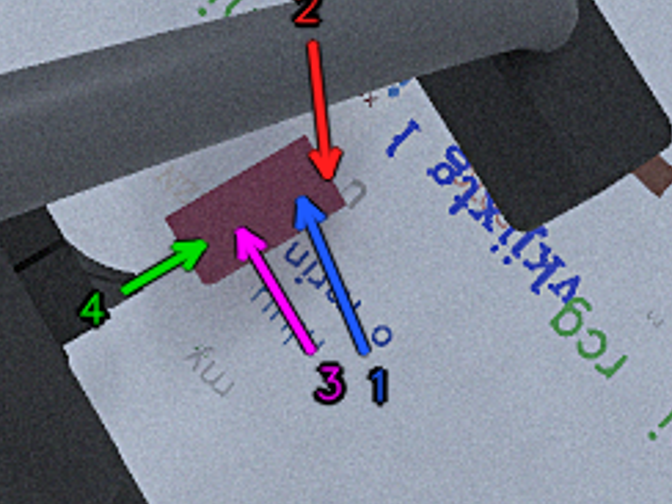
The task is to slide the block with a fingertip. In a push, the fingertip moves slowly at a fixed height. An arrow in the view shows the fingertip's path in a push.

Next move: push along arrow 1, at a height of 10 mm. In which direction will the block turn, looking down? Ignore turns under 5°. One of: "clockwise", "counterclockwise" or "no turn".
counterclockwise
